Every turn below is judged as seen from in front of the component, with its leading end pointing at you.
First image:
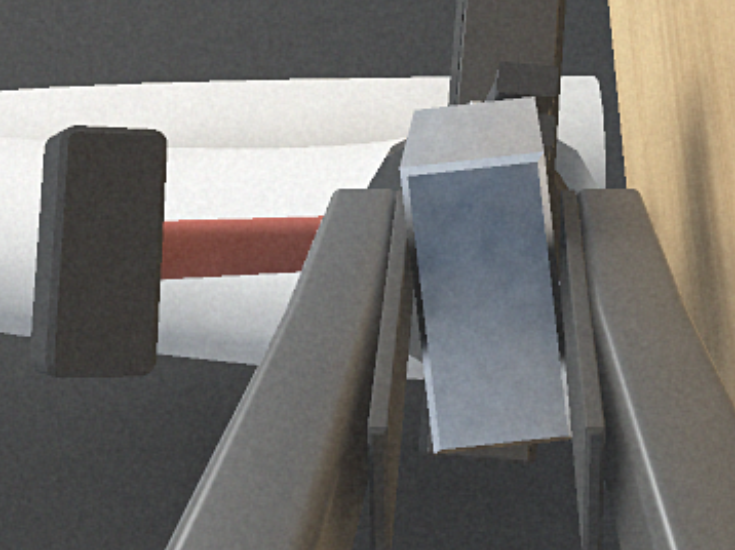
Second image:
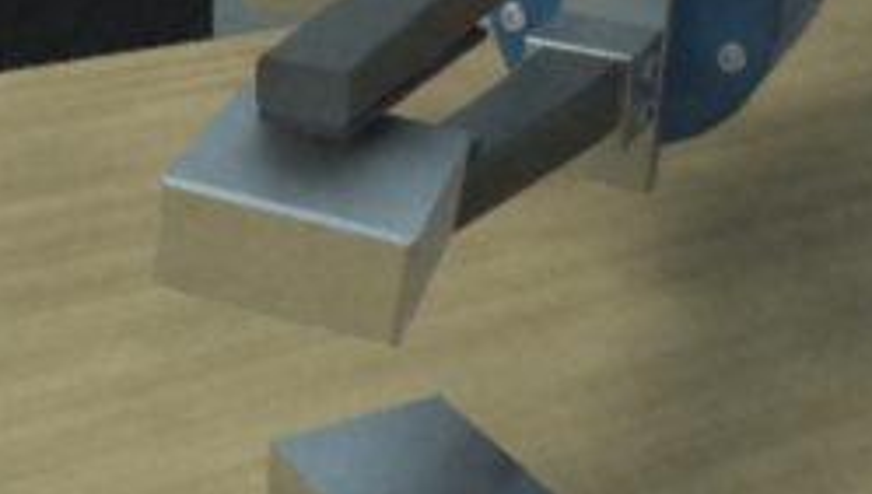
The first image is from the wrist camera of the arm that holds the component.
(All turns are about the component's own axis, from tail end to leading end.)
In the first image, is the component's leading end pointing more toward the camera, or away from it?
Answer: Away
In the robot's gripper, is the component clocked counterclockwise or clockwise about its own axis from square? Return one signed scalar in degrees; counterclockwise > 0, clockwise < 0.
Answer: -6.5
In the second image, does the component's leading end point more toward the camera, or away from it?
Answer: Toward
